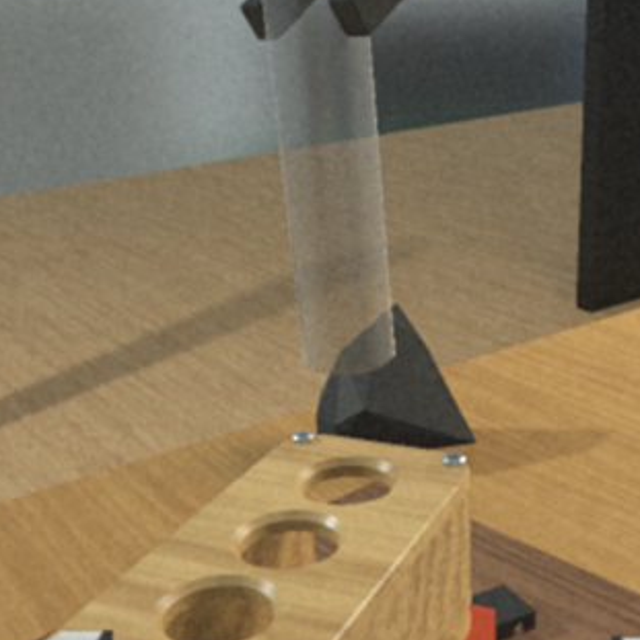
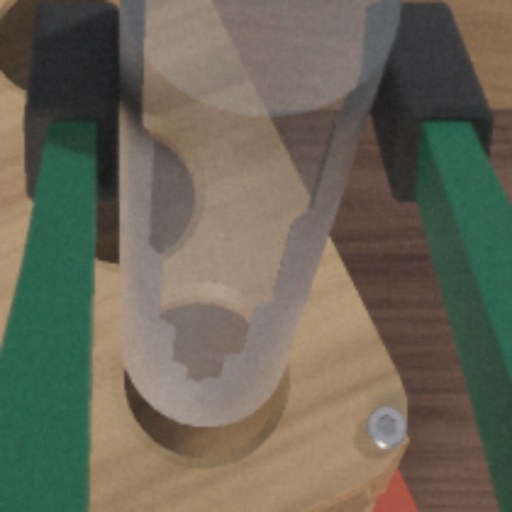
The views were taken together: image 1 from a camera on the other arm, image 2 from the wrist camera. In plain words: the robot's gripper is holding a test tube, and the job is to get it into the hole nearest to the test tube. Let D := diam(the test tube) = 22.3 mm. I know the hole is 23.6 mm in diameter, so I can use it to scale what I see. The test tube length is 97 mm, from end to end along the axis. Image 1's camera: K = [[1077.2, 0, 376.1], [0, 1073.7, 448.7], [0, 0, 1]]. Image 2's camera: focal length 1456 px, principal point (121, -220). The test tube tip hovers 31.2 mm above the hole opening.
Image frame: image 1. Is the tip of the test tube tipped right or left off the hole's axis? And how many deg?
right, 2°

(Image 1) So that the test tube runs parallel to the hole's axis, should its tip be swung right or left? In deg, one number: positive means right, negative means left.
-2

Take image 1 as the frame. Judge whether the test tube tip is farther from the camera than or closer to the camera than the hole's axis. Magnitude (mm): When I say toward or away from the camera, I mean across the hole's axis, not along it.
farther, 3 mm

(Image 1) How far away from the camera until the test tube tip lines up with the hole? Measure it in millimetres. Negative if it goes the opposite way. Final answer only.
-3

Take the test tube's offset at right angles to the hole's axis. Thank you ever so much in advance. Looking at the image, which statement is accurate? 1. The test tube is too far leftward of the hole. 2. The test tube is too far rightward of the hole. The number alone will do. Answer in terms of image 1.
2

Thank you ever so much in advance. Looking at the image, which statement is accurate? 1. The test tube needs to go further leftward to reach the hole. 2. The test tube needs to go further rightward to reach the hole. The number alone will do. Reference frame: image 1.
1

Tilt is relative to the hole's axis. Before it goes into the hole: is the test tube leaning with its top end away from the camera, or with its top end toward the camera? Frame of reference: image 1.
away

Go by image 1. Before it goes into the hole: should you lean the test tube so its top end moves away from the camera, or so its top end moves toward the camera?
toward

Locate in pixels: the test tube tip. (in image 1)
(349, 360)

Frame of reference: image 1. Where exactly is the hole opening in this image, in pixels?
(346, 479)

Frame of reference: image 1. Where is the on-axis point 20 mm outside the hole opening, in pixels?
(342, 408)

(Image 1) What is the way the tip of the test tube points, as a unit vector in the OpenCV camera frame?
[0.08, 0.91, 0.40]

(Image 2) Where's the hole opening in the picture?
(200, 371)

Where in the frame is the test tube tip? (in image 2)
(204, 339)

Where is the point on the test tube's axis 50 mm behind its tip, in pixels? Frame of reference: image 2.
(225, 202)

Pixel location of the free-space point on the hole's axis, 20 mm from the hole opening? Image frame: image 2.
(199, 333)

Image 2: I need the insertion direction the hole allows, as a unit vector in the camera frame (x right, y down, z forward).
[0.05, 0.59, 0.80]

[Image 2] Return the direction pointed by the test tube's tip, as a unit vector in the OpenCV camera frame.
[0.00, 0.60, 0.80]

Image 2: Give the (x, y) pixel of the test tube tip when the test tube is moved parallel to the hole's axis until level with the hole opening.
(204, 399)

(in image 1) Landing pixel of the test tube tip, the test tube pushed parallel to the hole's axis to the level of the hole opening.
(356, 474)
